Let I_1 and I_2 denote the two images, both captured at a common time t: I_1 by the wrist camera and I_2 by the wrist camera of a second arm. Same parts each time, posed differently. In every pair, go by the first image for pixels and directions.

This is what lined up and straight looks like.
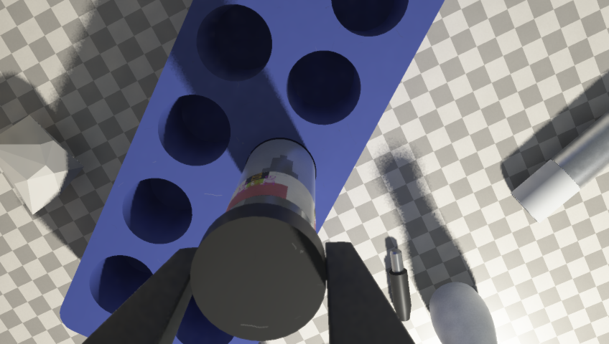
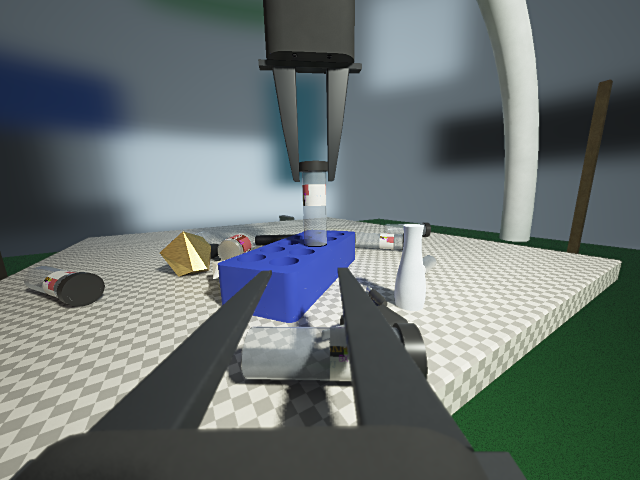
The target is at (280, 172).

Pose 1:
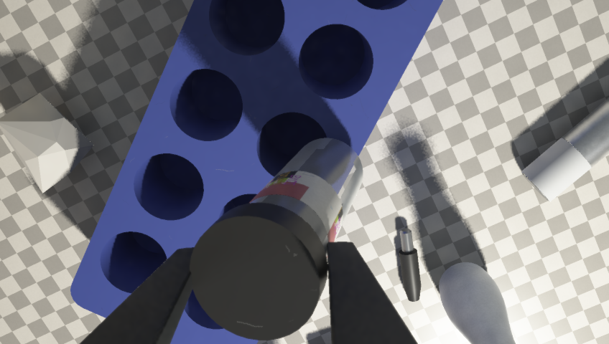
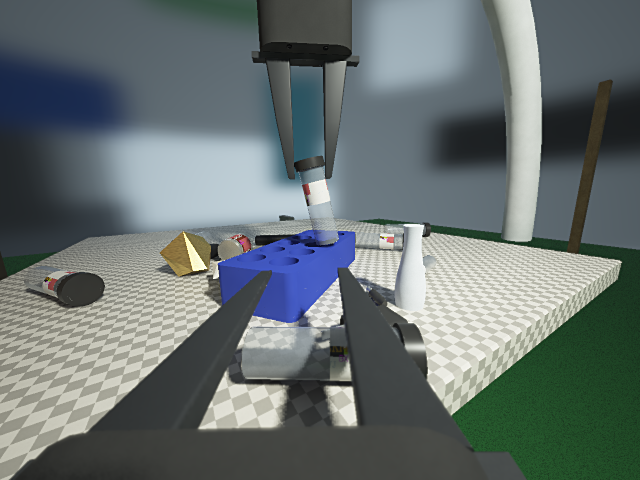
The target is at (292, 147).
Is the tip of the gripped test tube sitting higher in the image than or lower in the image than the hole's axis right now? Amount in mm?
Lower, 8.5 mm
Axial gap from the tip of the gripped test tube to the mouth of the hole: 4.1 mm

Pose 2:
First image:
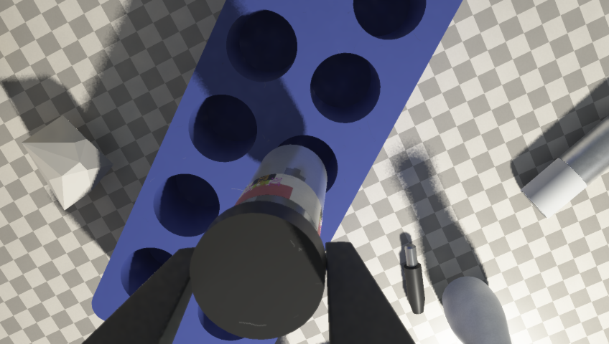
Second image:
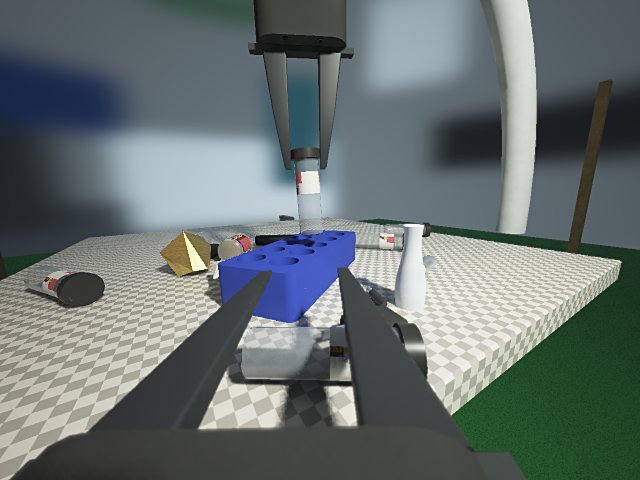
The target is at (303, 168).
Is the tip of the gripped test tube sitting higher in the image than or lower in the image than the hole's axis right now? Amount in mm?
Lower, 0.4 mm
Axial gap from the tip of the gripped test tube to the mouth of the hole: 13.6 mm

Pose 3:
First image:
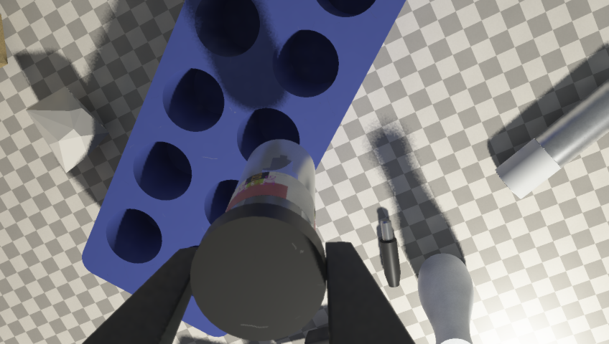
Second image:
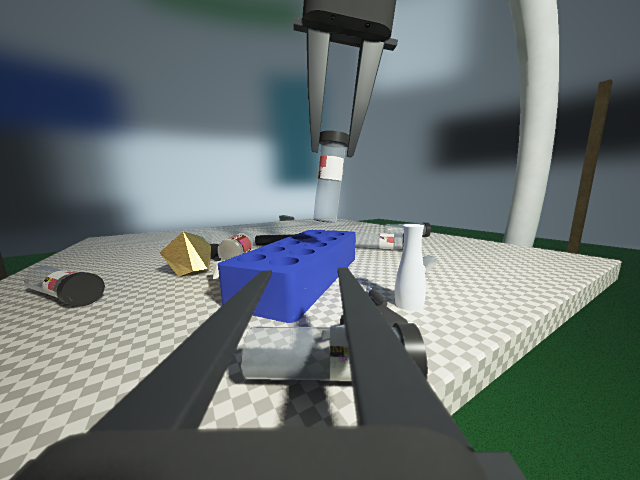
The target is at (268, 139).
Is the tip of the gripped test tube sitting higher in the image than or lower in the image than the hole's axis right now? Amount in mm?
Lower, 6.0 mm
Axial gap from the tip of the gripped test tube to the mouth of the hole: 28.9 mm

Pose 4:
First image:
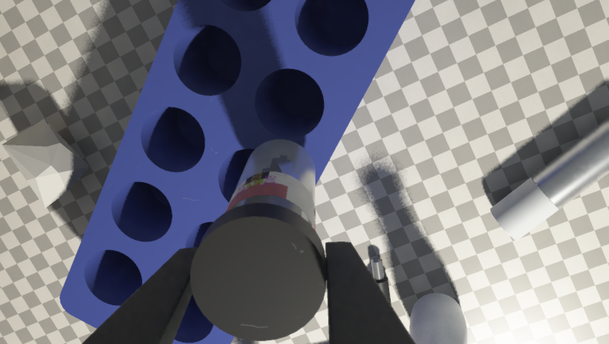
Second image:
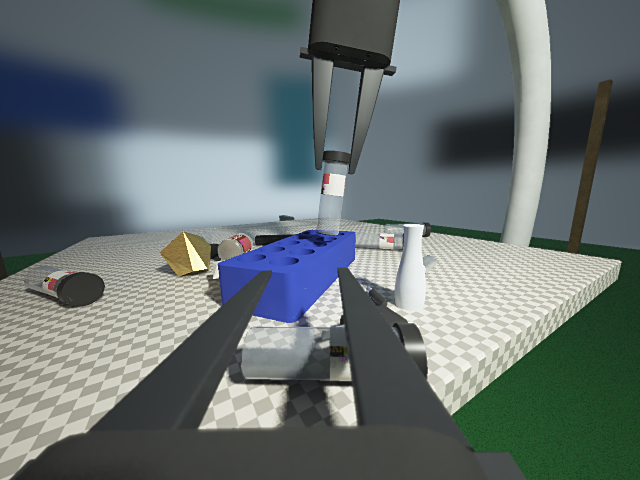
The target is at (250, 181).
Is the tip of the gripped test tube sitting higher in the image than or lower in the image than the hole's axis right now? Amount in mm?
Higher, 7.9 mm
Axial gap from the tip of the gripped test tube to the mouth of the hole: 11.6 mm
